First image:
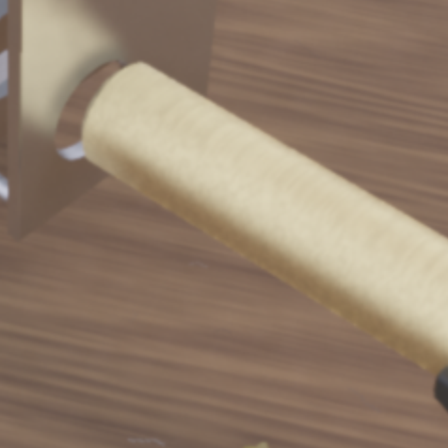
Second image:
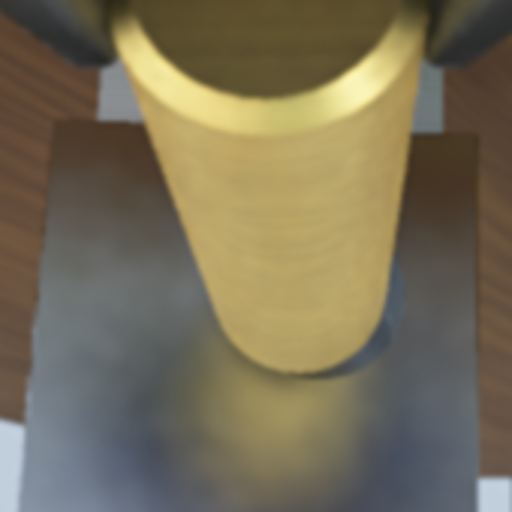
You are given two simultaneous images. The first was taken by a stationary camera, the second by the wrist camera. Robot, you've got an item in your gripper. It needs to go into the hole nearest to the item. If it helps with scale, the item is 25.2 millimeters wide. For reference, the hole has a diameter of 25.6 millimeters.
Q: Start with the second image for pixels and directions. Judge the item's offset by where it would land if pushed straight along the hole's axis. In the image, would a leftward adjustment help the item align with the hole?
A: No
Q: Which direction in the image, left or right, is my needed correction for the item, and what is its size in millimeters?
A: Right, 3.0 mm
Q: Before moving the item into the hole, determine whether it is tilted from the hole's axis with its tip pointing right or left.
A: right
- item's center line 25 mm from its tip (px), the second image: (295, 249)
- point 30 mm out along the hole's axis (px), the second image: (325, 239)
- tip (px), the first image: (112, 109)
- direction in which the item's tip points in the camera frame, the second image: [0.04, 0.30, 0.95]
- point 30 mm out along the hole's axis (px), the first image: (193, 177)
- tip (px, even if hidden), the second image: (299, 289)
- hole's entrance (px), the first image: (94, 110)
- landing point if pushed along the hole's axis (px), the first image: (103, 103)
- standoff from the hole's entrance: 2.9 mm
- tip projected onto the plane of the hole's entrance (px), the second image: (299, 293)
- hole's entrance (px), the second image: (319, 293)
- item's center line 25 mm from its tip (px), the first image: (198, 161)
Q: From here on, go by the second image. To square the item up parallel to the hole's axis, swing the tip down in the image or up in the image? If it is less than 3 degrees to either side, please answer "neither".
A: neither
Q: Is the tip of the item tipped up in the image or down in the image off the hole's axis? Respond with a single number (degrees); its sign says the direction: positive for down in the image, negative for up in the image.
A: -2
